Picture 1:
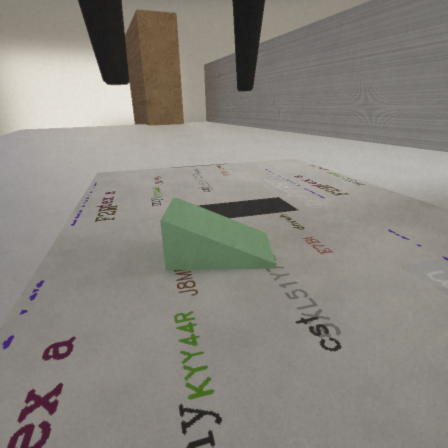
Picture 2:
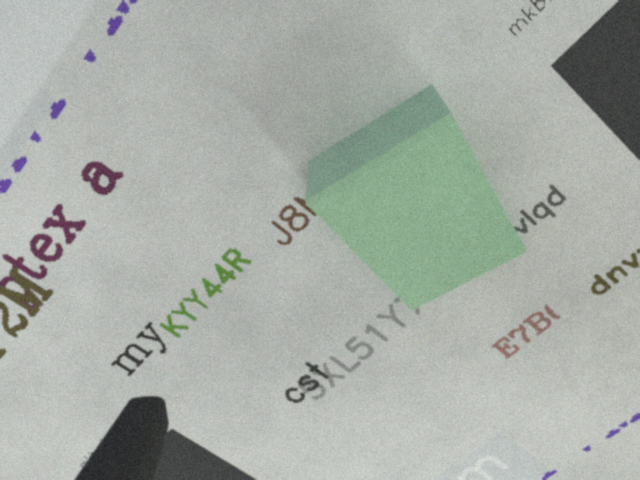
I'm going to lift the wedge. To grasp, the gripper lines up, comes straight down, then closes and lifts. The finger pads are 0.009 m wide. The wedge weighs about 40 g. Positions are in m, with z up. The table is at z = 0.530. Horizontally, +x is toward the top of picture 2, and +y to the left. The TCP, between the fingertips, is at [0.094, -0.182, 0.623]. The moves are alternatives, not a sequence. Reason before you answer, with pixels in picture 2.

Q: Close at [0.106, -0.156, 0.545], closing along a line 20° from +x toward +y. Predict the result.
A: Open fingertips: [229, 20] and [343, 302]
Their height above the table: 0.015 m
Way in: clear.
The fingers overlap it by 0.015 m from their tips.
They only catch its edge, so the first finger pushes it aside.
Answer: A finger catches its edge, and pushes it aside.

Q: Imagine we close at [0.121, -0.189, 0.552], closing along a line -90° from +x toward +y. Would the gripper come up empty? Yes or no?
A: Open fingertips: [248, 134] and [593, 133]
Their height above the table: 0.022 m
Way in: clear.
The fingers overlap it by 0.008 m from their tips.
They meet a corner or a slope.
That's too steep for friction to hold.
Answer: Yes
